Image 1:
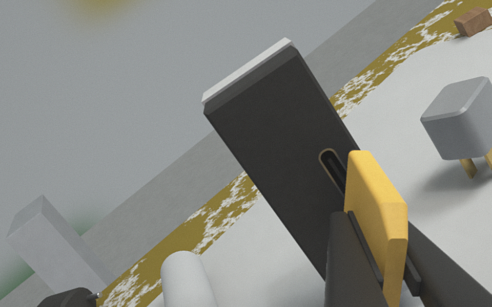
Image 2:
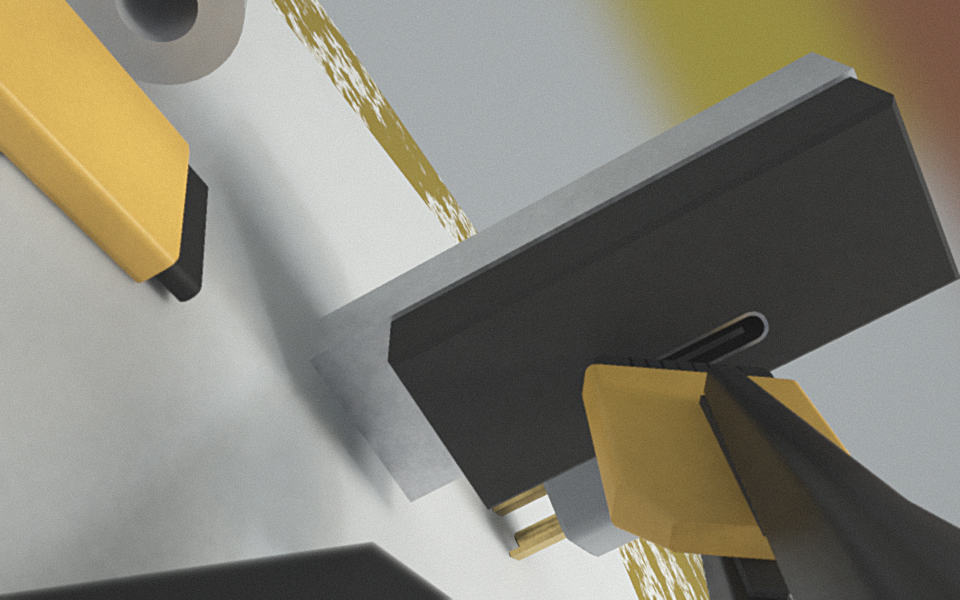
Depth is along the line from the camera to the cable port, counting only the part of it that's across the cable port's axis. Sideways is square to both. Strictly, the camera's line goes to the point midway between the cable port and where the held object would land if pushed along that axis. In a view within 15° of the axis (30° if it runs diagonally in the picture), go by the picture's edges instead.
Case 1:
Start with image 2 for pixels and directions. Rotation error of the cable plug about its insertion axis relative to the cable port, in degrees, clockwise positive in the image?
+34
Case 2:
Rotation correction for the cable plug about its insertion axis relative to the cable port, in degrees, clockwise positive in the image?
-34
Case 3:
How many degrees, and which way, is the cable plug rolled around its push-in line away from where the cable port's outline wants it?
34° clockwise.
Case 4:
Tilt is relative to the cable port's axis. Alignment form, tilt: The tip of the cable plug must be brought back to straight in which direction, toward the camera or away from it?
The tip must be brought back 4° toward the camera.
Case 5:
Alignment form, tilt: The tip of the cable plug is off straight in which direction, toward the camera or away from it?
The tip is off straight by 4° away from the camera.
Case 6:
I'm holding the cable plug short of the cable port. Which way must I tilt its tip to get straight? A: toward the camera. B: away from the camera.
A
